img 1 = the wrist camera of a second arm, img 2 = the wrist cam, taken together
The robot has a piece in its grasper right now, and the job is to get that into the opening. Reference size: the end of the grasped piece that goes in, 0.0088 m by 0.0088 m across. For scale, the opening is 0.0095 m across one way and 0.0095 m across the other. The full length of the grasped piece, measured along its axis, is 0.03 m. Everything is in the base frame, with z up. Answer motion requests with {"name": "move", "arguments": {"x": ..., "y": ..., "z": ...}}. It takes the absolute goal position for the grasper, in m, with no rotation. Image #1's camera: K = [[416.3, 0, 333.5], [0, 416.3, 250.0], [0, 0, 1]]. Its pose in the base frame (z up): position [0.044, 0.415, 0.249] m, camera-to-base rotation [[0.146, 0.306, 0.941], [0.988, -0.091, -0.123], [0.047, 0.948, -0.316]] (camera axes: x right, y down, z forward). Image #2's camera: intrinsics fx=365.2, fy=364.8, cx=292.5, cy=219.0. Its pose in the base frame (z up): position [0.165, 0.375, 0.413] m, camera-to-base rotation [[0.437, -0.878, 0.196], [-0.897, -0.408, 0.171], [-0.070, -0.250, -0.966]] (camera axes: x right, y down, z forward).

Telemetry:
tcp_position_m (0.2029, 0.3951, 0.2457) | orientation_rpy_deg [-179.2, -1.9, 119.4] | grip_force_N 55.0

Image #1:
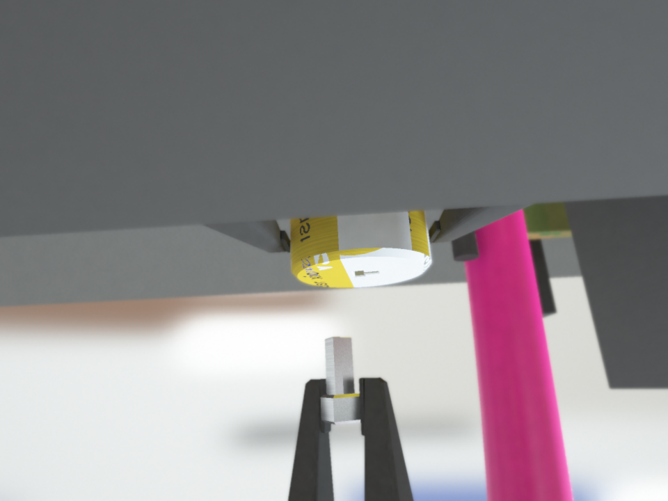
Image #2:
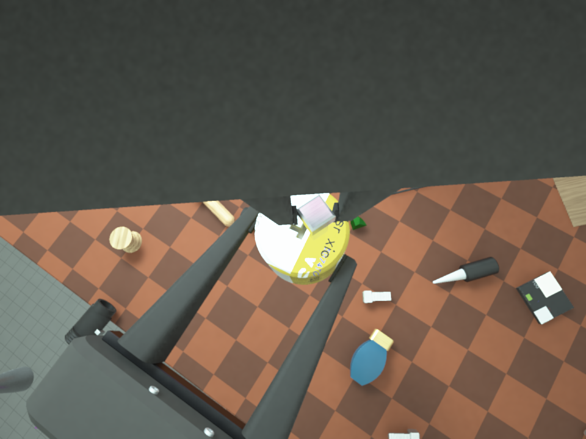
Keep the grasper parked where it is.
{"name": "move", "arguments": {"x": 0.2029, "y": 0.3951, "z": 0.2457}}
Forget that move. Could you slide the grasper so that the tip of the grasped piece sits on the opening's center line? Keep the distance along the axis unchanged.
{"name": "move", "arguments": {"x": 0.2042, "y": 0.4068, "z": 0.2457}}
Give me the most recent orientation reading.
[-179.2, -1.9, 119.4]
